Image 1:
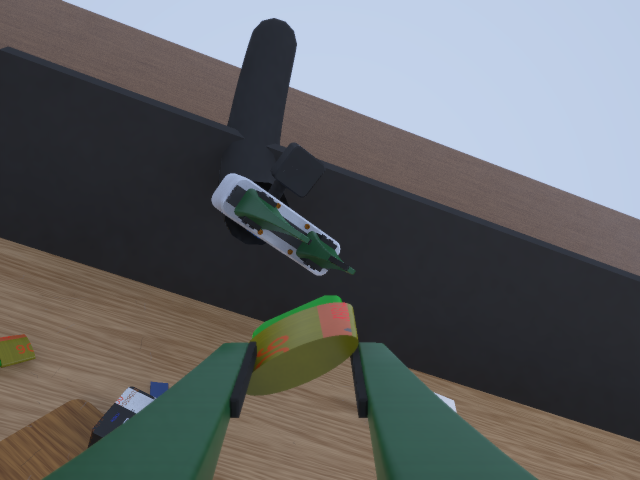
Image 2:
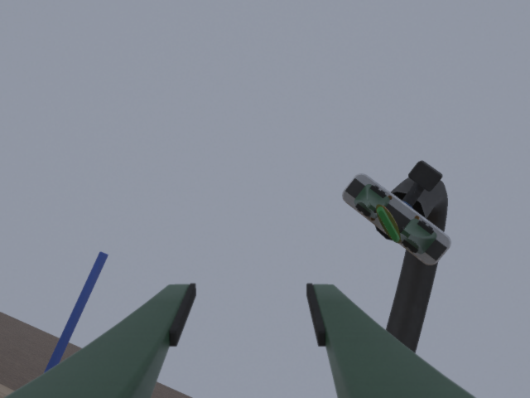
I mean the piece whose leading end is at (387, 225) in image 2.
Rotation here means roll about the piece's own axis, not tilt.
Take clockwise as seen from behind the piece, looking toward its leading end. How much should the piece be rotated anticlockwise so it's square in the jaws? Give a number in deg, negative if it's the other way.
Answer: -23.7

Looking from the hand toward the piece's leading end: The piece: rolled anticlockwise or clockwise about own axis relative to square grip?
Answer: Anticlockwise
